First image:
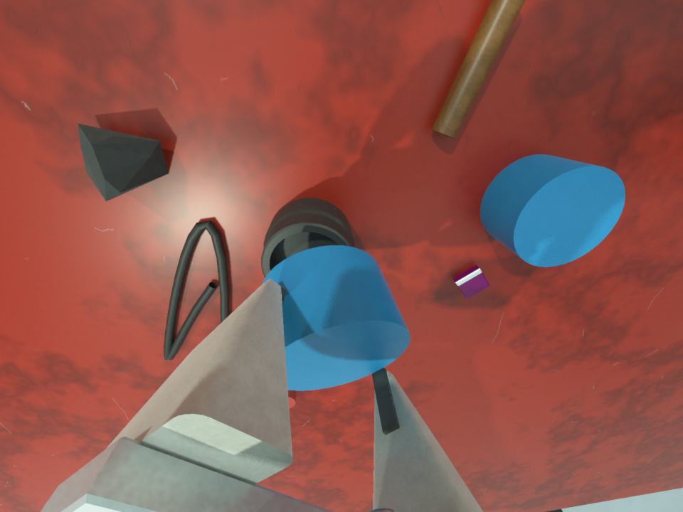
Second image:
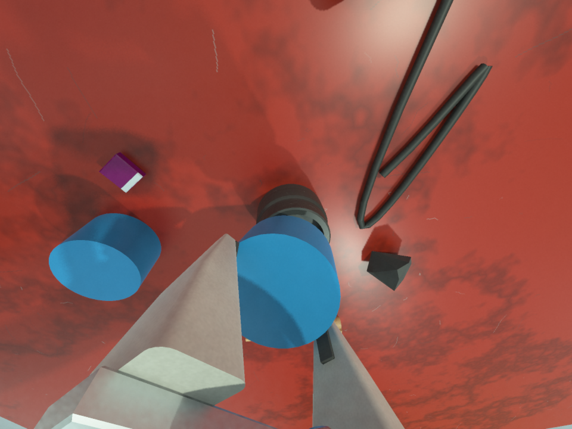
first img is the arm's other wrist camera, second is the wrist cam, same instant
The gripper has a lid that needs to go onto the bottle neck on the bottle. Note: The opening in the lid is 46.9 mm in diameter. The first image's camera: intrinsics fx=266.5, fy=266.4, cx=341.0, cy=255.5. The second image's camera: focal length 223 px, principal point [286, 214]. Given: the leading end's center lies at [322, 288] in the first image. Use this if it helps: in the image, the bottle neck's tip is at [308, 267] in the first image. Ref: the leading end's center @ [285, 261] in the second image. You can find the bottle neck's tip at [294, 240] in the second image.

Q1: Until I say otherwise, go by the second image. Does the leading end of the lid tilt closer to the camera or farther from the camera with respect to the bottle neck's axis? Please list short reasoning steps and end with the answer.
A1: Leading end at [285, 261]
30 mm back along its center line: [276, 292]
If it were straight, that would be at [289, 309]
The difference has a component of 15.2 px closer to the camera
At about 1.63 px/mm, that's 15.2 / 1.63 = 9.3 mm
Its rear end leans asin(9.3 / 30) = 18° that way, so its leading end points farther from the camera
Answer: farther

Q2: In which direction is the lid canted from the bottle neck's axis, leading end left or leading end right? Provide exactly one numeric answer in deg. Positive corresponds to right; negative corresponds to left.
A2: +8

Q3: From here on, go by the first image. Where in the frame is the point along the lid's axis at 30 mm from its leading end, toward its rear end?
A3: [339, 356]

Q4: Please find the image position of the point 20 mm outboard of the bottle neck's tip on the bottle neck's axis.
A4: [306, 292]

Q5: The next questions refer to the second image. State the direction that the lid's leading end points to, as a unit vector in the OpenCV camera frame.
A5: [0.12, -0.21, 0.97]

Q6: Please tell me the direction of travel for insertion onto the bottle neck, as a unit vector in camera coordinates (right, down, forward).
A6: [-0.07, -0.49, 0.87]

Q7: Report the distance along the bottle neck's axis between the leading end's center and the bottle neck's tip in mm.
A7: 17.9 mm

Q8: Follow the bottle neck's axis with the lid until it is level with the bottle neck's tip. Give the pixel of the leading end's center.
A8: [283, 241]

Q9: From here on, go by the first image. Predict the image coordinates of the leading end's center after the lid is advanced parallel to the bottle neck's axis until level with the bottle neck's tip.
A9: [322, 266]

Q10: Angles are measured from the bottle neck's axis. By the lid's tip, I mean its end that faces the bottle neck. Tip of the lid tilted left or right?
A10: Left

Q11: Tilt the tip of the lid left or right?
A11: Right
